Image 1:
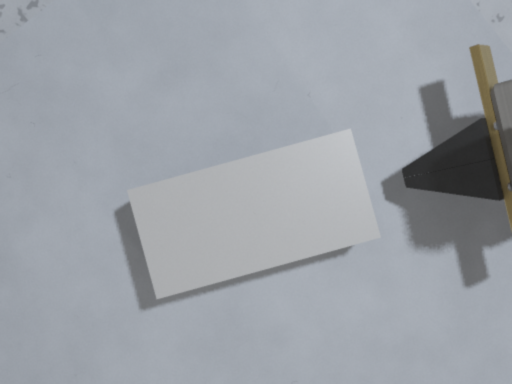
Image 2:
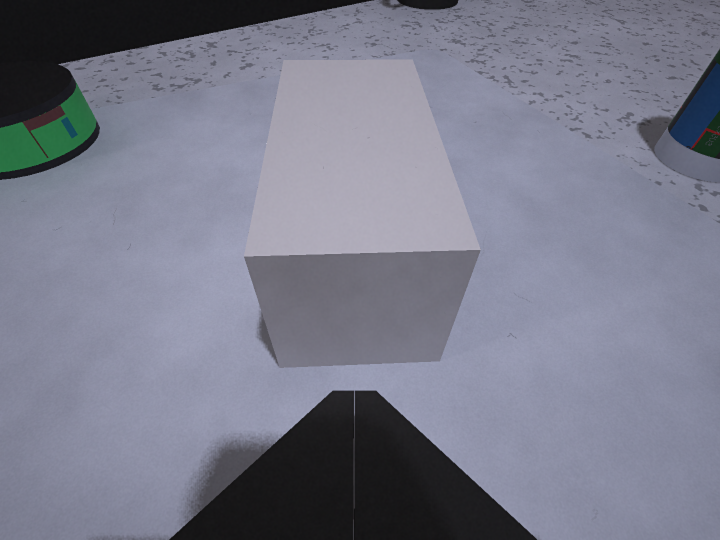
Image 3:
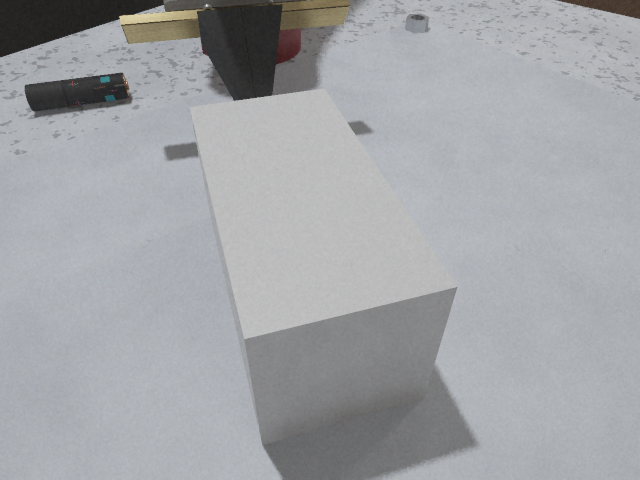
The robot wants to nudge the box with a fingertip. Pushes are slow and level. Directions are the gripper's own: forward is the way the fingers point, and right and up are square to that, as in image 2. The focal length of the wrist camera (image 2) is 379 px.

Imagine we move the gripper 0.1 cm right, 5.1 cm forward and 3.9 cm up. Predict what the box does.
It slides along with almost no turn.
